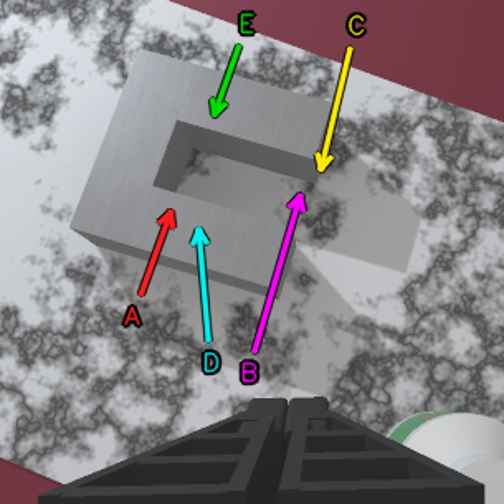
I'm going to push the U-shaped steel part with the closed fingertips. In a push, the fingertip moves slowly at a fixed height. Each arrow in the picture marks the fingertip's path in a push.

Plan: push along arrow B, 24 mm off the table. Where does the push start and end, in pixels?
From [254, 351] to [300, 195]

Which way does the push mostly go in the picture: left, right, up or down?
up

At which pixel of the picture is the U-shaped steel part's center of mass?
[200, 173]

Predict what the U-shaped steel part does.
It slides, and turns counterclockwise by about 35° (seen from above).
